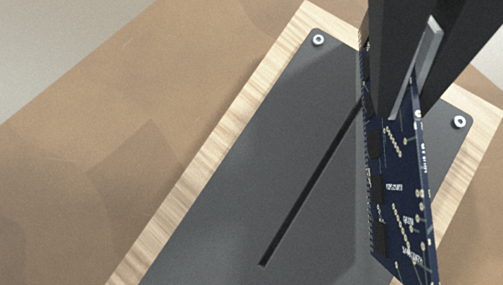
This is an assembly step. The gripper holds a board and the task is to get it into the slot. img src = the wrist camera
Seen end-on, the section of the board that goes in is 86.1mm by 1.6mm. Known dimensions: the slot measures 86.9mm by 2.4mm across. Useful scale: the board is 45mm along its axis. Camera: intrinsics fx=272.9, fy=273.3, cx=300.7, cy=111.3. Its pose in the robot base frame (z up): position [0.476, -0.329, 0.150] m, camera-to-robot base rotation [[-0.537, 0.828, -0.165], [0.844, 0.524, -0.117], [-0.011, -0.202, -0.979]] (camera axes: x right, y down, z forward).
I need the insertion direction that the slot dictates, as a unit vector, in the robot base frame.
[0.00, 0.00, -1.00]
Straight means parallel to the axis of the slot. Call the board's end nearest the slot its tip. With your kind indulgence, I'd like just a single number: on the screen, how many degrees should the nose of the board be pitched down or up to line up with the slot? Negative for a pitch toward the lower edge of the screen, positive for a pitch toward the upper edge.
+3°
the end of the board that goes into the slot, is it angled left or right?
left
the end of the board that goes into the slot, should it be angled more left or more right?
right
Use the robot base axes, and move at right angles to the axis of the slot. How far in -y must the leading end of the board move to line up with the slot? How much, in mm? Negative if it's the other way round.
7.0
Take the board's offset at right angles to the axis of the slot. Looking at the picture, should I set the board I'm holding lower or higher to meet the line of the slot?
lower
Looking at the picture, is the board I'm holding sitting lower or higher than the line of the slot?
higher
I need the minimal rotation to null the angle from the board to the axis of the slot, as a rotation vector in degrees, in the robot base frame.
[0, 4, 0]
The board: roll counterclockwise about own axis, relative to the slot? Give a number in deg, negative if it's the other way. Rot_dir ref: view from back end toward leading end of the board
32
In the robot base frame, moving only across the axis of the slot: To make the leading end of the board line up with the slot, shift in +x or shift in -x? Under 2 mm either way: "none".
+x
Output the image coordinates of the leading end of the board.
(365, 131)
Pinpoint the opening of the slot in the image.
(323, 165)
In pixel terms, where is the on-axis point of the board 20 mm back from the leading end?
(381, 120)
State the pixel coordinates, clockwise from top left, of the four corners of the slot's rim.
(373, 77), (378, 79), (265, 265), (260, 261)
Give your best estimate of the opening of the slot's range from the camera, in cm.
11.0 cm
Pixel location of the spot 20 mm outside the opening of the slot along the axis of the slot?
(327, 164)
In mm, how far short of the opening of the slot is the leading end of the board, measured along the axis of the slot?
Hard to tell from nearly end-on: roughly 0 to 6 mm. A look from the side would help.
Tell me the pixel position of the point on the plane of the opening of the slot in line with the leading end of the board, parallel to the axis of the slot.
(363, 133)
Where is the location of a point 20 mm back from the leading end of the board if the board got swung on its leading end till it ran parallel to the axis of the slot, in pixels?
(379, 123)
